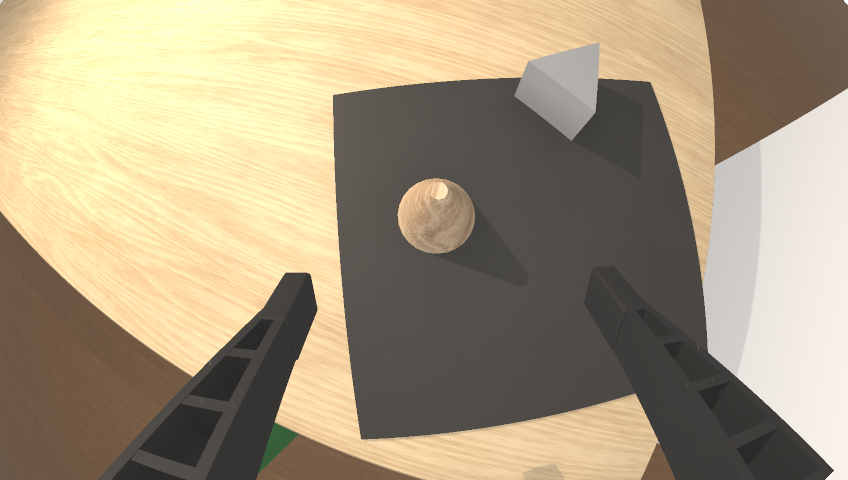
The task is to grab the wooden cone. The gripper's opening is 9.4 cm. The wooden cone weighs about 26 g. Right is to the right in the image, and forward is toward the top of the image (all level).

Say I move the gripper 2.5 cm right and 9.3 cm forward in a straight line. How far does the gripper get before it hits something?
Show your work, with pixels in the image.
Path of the gripper's tip: [454, 291] to [509, 57]
Height above the table: 11.0 cm to 11.0 cm
Nothing is in the way.
Answer: All the way
